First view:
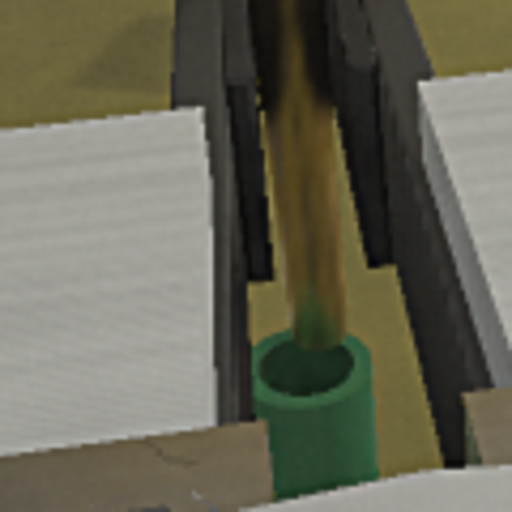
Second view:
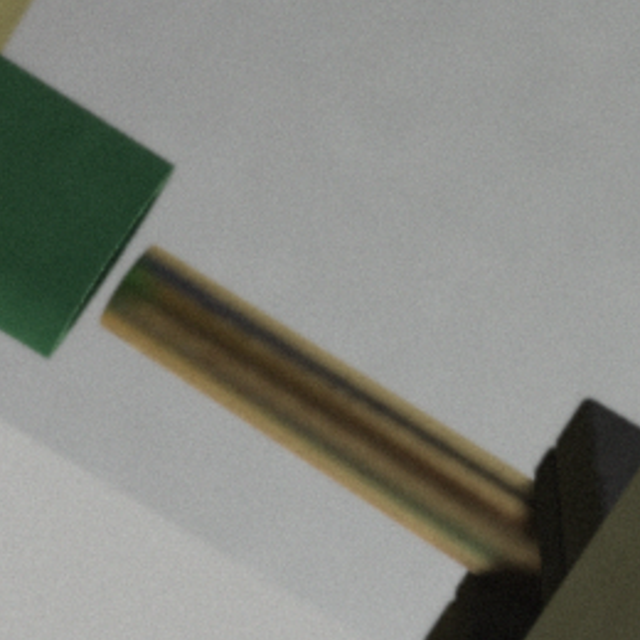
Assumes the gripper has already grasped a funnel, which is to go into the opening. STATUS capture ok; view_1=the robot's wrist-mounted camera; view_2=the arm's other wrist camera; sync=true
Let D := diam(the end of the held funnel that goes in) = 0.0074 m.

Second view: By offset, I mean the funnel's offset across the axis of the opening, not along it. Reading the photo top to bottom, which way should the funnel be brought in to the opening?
Toward the top
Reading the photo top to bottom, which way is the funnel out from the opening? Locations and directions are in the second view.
Toward the bottom
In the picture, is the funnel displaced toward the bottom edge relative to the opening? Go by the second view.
Yes
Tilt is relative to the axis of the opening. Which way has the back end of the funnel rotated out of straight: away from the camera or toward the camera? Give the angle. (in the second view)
Toward the camera, 8.1°
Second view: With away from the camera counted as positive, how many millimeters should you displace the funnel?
-4 mm
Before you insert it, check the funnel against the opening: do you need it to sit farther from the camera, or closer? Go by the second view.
Closer
